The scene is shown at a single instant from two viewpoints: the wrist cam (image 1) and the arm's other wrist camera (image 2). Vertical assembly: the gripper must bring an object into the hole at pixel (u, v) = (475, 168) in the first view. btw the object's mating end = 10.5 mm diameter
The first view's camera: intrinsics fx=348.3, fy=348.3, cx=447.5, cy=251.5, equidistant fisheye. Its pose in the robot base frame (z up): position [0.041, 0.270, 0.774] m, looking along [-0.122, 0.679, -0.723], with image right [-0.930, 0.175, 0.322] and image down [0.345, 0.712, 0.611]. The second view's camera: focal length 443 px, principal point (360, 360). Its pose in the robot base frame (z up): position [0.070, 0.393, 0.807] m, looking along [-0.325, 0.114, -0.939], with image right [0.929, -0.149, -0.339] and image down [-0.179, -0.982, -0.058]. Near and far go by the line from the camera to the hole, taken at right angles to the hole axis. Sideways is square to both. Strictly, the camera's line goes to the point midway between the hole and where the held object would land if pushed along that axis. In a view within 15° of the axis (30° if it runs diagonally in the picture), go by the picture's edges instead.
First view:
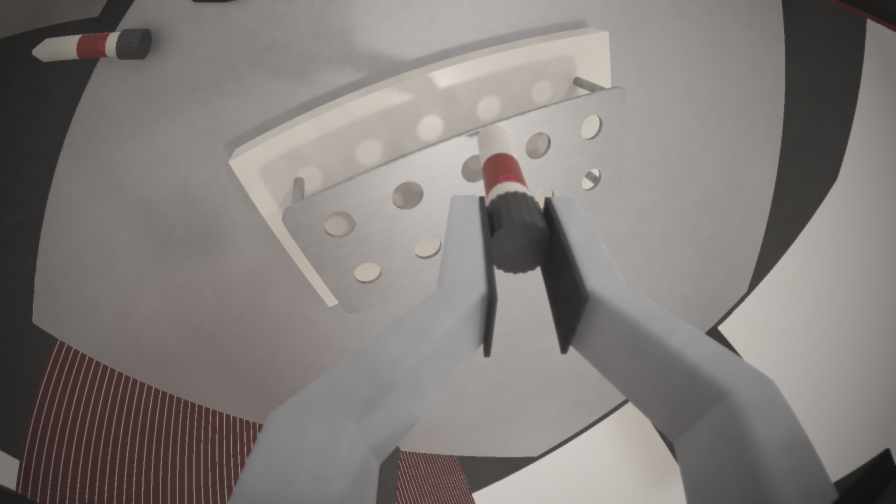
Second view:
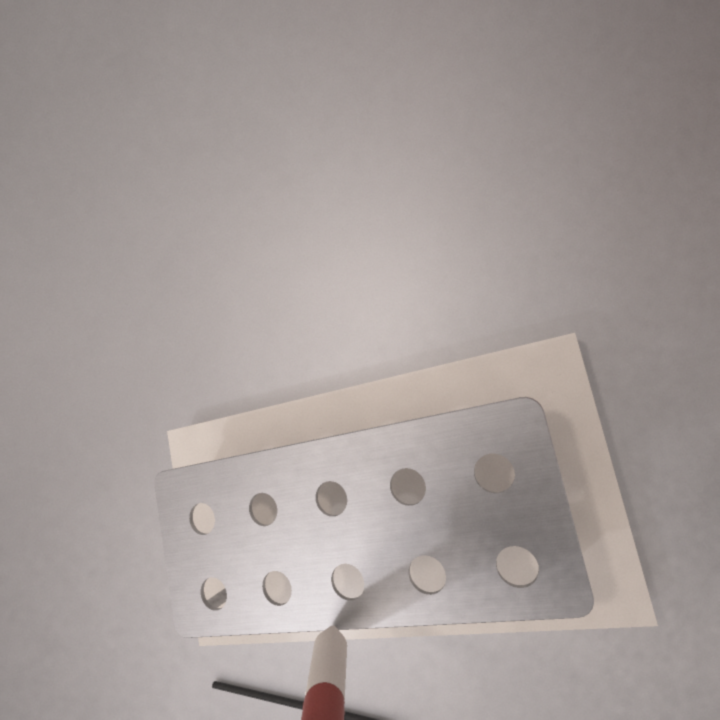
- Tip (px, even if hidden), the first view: (490, 129)
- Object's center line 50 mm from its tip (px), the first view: (508, 200)
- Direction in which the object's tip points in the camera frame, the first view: [0.02, -0.63, 0.77]
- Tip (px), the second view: (332, 629)
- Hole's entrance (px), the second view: (347, 582)
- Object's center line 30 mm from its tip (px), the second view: (325, 692)
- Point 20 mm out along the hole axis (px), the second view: (322, 610)
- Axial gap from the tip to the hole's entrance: 1.1 mm
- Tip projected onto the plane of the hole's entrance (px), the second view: (333, 627)
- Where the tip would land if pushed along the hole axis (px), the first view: (489, 128)
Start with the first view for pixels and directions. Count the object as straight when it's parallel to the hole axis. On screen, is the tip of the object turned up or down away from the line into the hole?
up
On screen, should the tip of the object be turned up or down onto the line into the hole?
down
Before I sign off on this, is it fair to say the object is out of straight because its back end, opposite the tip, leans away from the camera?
No
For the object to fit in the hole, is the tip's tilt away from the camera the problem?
Yes
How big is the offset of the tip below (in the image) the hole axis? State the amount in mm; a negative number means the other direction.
-14.3
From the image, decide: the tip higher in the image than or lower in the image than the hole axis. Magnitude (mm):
Higher, 14.3 mm
